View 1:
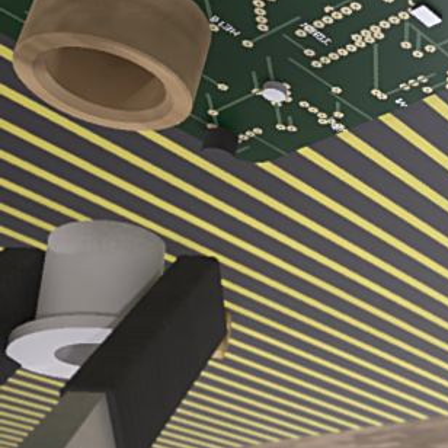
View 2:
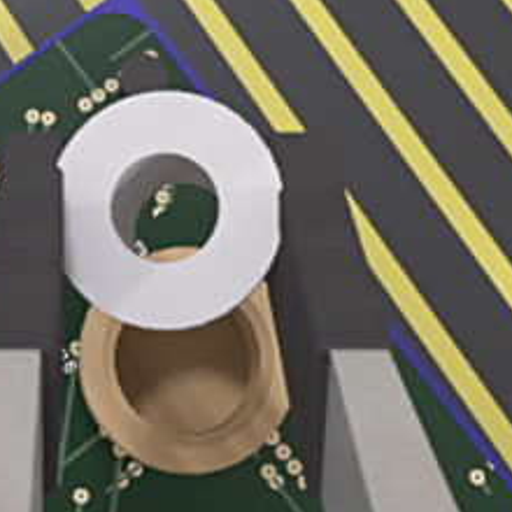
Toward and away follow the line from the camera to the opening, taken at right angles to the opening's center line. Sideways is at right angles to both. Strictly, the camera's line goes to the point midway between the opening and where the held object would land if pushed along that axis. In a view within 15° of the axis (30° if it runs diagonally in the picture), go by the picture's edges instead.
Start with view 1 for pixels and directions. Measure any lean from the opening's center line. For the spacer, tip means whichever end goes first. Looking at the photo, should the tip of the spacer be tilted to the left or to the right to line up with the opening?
To the right.

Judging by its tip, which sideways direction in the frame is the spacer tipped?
Left

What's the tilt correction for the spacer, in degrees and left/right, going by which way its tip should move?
7° right

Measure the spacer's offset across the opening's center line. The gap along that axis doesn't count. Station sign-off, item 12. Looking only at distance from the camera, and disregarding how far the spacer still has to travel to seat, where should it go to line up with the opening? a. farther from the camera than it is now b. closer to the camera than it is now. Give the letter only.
b

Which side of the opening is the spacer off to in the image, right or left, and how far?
Right, 7.5 mm

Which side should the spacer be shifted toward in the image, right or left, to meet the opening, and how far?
Left, 7.5 mm

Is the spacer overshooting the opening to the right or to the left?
right
